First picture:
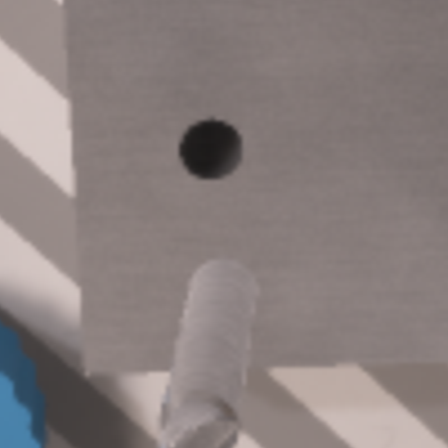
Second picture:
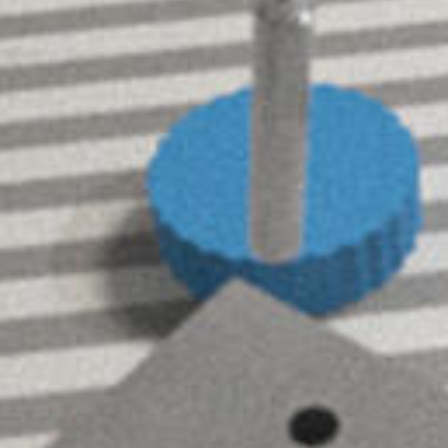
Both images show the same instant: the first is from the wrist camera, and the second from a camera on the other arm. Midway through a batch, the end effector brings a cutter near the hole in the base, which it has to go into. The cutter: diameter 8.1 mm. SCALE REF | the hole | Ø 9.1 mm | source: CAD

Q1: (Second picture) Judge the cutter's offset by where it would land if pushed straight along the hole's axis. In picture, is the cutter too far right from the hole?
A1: No
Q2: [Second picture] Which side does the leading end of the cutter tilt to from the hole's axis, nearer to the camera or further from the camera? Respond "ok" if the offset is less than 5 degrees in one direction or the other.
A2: ok
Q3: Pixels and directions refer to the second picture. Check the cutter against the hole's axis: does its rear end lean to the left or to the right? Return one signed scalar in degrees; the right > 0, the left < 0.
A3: 8
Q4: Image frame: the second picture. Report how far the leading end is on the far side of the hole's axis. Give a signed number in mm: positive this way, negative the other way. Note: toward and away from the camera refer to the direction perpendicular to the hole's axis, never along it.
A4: 3
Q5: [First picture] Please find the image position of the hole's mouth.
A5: (211, 149)
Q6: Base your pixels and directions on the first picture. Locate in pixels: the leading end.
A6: (224, 287)
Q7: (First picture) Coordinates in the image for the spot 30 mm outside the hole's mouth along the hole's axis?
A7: (220, 231)
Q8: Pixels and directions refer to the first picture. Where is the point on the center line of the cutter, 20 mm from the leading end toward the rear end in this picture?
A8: (212, 348)
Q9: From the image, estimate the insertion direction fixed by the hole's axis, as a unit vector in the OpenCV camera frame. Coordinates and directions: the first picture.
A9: [0.00, -0.33, 0.94]
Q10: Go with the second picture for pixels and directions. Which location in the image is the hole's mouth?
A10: (313, 426)
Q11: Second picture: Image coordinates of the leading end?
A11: (274, 249)
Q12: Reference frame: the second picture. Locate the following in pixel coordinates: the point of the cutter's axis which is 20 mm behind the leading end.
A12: (278, 141)
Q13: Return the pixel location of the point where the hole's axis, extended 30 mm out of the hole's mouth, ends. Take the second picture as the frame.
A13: (297, 303)
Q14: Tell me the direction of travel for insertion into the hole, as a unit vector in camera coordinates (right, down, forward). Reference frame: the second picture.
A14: [0.04, 0.63, 0.78]
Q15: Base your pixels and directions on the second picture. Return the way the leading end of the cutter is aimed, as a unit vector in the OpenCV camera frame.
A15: [-0.09, 0.65, 0.75]
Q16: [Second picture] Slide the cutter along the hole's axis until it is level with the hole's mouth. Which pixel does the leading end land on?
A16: (298, 417)
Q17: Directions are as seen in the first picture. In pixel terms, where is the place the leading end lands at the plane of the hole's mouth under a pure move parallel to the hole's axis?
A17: (211, 172)
